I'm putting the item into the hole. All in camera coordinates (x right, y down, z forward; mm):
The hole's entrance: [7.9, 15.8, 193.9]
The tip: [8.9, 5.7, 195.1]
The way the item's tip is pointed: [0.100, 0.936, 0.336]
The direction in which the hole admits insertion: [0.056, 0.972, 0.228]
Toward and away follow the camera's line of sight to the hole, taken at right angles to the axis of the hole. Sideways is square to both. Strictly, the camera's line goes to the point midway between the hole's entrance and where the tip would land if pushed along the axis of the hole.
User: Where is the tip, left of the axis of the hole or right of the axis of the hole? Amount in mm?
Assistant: right, 1.5 mm
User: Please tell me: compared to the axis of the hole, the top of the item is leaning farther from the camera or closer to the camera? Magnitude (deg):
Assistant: closer, 6.6 degrees
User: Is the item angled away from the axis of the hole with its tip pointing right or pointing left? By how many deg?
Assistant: right, 2.4 degrees
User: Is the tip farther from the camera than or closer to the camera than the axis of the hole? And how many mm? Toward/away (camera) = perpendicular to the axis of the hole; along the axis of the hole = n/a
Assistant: farther, 3.5 mm
